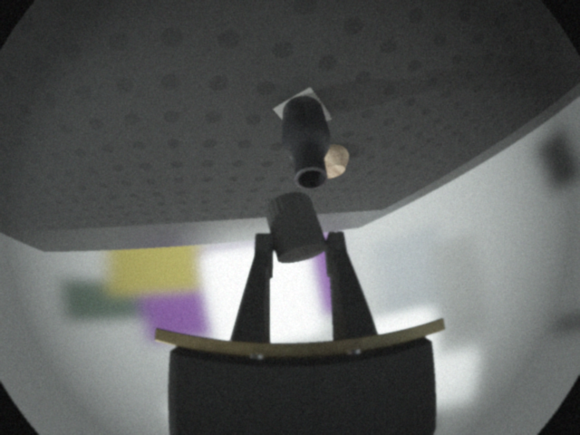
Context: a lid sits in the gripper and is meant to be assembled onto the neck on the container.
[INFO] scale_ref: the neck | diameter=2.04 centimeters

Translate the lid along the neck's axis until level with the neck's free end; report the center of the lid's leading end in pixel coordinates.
(287, 178)

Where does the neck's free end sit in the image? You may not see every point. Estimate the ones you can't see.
(311, 179)

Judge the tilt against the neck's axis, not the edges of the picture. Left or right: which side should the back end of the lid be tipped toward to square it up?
Left

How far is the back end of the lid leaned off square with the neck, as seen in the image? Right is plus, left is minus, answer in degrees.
13°

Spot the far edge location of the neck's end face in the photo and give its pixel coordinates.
(311, 189)

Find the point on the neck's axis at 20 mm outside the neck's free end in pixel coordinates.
(314, 206)

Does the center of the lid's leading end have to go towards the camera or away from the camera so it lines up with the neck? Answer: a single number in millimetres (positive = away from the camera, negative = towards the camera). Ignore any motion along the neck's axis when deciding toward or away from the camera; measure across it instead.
2

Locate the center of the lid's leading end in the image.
(288, 206)

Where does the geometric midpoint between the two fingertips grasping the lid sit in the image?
(299, 240)

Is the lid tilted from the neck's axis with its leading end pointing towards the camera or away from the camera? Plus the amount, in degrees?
5° towards
